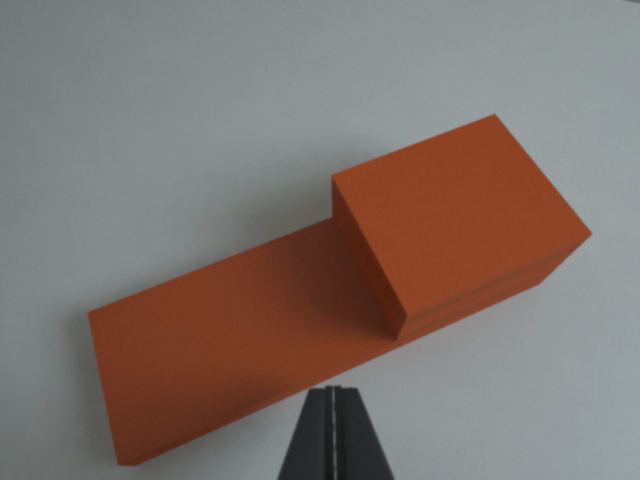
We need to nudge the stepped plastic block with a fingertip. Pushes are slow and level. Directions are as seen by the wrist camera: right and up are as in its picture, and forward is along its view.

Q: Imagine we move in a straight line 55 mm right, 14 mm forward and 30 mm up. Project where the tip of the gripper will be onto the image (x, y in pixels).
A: (517, 281)

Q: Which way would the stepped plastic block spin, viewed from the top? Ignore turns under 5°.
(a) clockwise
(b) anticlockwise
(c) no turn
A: c
